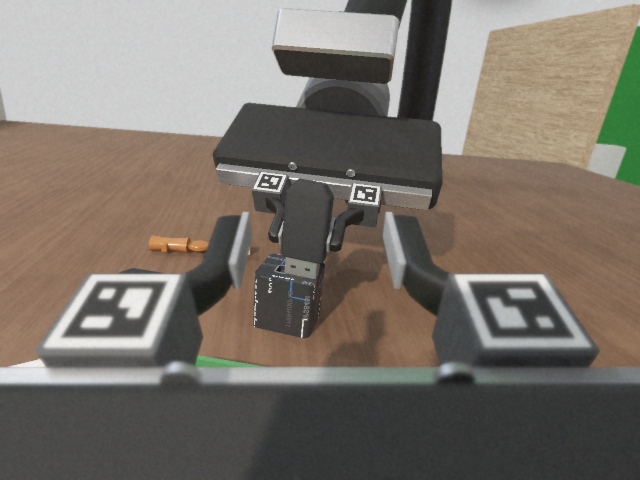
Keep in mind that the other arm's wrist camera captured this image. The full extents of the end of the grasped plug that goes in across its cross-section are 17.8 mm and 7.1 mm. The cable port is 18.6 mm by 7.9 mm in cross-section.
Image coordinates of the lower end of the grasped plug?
(301, 273)
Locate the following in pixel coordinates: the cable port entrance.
(293, 271)
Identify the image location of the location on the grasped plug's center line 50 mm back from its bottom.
(311, 182)
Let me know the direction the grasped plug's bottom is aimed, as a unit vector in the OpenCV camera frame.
[-0.11, 0.94, 0.33]
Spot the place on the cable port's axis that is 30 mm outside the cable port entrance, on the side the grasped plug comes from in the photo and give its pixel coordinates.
(297, 219)
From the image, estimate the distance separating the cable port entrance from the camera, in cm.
21.6 cm
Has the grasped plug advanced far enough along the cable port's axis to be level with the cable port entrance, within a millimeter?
yes
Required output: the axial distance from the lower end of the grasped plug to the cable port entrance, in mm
0.4 mm
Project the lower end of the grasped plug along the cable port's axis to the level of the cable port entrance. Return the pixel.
(301, 274)
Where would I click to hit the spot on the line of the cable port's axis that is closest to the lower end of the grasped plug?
(293, 270)
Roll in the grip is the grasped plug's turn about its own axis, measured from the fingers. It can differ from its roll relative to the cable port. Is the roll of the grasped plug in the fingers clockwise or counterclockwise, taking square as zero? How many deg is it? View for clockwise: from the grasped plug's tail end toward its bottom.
clockwise, 5°
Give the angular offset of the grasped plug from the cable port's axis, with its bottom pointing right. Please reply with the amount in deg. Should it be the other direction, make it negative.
-1
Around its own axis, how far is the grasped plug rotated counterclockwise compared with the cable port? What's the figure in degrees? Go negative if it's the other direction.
-1
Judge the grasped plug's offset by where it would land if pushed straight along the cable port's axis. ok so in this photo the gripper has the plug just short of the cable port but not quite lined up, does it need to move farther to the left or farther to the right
farther to the left
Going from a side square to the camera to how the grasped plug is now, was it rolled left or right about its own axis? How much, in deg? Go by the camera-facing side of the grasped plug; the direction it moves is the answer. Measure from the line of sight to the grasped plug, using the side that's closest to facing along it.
left, 14°
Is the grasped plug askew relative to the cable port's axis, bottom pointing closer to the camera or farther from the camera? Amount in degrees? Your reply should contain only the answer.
closer, 3°
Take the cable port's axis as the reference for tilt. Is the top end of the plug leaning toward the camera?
No
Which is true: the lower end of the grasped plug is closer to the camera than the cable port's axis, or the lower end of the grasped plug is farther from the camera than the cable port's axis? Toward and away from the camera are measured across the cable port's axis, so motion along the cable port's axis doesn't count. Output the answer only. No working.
closer
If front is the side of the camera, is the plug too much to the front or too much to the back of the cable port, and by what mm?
Too much to the front, 3.0 mm.
